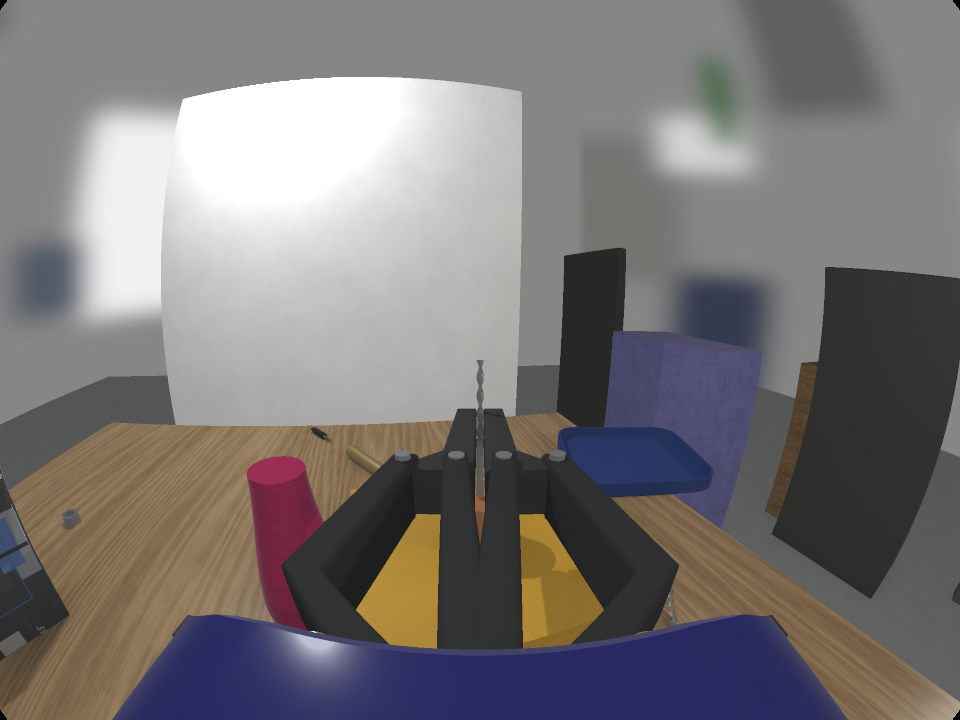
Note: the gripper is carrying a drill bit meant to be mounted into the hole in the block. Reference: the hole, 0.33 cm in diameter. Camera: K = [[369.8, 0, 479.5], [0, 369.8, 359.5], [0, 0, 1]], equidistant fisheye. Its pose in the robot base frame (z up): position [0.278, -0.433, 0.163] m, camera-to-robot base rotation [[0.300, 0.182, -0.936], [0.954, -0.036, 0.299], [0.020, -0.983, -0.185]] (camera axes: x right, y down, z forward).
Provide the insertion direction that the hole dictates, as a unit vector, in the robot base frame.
[0.00, 0.00, -1.00]
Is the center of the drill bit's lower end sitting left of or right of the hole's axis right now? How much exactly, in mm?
Left, 2.4 mm
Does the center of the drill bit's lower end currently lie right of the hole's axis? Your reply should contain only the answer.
No
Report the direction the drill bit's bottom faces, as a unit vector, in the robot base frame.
[0.04, 0.00, -1.00]
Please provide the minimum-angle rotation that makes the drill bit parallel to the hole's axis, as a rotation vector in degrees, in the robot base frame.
[0, 3, 0]
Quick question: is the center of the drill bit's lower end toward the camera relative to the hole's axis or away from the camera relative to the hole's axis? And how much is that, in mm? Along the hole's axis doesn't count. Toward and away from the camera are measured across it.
Toward, 0.2 mm
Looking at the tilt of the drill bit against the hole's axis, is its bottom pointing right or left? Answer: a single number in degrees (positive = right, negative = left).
1
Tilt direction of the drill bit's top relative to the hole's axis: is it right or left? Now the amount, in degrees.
Left, 1°
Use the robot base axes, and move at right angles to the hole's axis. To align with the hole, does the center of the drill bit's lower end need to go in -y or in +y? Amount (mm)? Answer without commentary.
+y, 2.3 mm
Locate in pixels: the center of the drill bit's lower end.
(479, 495)
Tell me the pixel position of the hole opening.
(485, 497)
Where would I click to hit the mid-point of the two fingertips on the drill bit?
(480, 425)
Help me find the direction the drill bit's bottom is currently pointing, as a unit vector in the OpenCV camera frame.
[0.00, 0.99, 0.14]
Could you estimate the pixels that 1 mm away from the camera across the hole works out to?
1.2
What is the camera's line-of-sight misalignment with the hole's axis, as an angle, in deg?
58°
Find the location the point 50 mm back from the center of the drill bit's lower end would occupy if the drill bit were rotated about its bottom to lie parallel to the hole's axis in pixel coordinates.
(482, 384)
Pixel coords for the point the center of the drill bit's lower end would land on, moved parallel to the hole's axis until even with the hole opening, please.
(479, 498)
